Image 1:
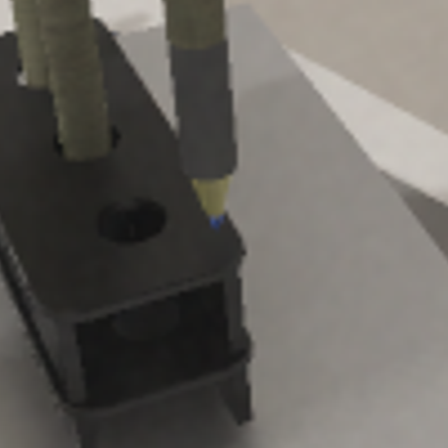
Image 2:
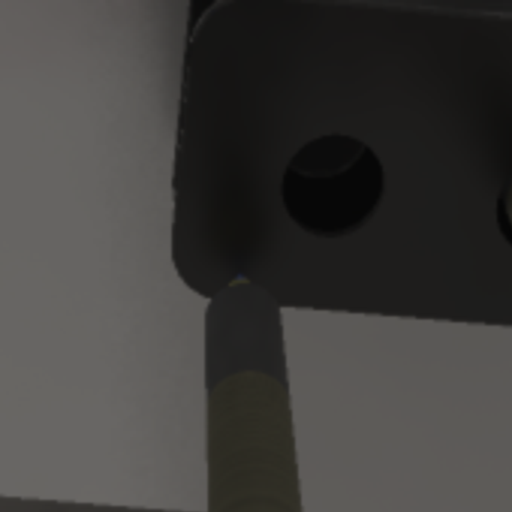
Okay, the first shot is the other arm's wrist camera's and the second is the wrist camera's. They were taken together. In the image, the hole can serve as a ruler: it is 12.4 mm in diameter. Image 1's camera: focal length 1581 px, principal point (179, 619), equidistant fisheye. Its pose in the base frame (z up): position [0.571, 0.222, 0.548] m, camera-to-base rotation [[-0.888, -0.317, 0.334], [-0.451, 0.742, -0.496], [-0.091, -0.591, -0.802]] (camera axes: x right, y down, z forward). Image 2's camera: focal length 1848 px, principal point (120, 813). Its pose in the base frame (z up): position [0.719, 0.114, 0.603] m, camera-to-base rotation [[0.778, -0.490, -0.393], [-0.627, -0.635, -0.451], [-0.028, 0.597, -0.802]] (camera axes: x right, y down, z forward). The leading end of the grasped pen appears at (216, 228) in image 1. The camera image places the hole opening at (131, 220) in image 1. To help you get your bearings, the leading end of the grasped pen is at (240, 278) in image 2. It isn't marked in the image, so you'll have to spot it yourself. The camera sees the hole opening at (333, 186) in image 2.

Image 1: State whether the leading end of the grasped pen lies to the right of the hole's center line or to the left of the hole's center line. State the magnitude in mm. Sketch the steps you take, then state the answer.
Leading end at (216, 228), hole at (131, 220)
Gap along the axis ≈ 1.4 mm
Pushed straight in, it lands at (216, 234)
Its miss has a component of 82.9 px to the right
Scale that way ≈ 5.92 px/mm
Offset = 82.9 / 5.92 = 14.0 mm
Final answer: Right, 14.0 mm
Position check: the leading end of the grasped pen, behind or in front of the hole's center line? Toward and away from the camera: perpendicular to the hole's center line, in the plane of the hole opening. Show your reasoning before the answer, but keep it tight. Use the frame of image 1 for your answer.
Image 1: leading end at (216, 228), hole at (131, 220)
Image 2: leading end at (240, 278), hole at (333, 186)
Let g be the gap along the axis, d the offset away from image 1's camera, and s the offset to the right in image 1
s ≈ 14.0 mm
In image 1 it looks -3.2 mm out along the axis: 0.78 g + 0.63 d - 0.02 s = -3.2
In image 2 it looks -13.3 mm across the axis (right is positive): 0.82 d - 0.57 s = -13.3
Solving: g = 1.5 mm, d = -6.5 mm
Final answer: In front
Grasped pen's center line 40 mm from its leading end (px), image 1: (195, 27)
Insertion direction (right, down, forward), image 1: [0.09, 0.59, 0.80]
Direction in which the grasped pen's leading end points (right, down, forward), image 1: [0.09, 0.59, 0.80]
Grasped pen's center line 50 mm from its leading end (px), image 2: (251, 457)
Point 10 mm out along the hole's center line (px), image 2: (338, 214)
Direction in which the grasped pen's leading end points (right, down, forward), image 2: [0.03, -0.60, 0.80]
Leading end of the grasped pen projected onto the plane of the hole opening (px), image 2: (239, 274)
